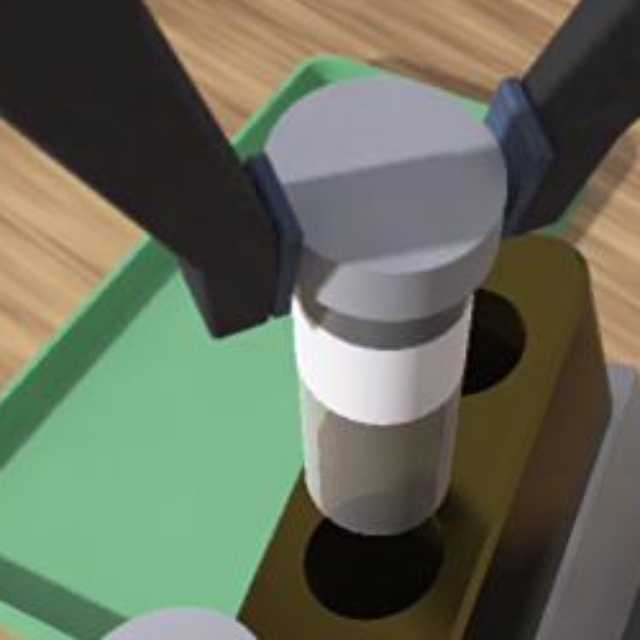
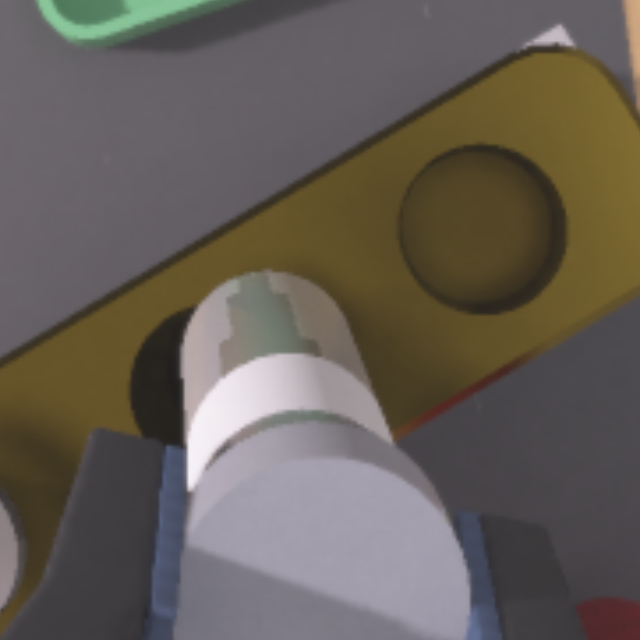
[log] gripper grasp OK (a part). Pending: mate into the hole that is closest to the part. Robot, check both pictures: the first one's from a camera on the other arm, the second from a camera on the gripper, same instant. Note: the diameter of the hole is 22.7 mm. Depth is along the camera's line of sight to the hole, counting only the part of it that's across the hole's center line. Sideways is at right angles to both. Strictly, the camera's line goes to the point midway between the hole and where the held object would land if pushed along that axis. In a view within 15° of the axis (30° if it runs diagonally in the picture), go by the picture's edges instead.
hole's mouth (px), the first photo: [374, 555]
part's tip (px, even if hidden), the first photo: [378, 473]
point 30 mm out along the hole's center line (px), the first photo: [321, 460]
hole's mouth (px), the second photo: [212, 389]
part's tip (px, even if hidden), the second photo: [267, 353]
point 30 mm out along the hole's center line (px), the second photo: [182, 415]
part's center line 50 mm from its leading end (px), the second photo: [298, 498]
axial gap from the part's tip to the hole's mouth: 9 mm
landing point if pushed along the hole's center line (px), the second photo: [273, 347]
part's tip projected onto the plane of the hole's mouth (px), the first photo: [391, 501]
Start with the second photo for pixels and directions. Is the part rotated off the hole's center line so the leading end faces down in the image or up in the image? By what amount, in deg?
up, 12.2 degrees
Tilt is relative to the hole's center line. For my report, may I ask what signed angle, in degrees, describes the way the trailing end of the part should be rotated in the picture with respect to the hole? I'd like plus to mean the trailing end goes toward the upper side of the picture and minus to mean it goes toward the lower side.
+12.2°
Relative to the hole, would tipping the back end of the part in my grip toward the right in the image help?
No
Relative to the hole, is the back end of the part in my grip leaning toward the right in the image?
Yes
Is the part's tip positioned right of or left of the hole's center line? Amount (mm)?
right, 8 mm
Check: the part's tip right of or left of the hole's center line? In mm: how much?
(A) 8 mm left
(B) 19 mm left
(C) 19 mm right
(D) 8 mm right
D
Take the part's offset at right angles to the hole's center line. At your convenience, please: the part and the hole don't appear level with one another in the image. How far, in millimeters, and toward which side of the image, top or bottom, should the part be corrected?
Toward the bottom, 6 mm
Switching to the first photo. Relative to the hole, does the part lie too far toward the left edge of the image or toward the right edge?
It lies too far toward the right edge.
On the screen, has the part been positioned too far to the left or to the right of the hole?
It has been positioned too far to the right.
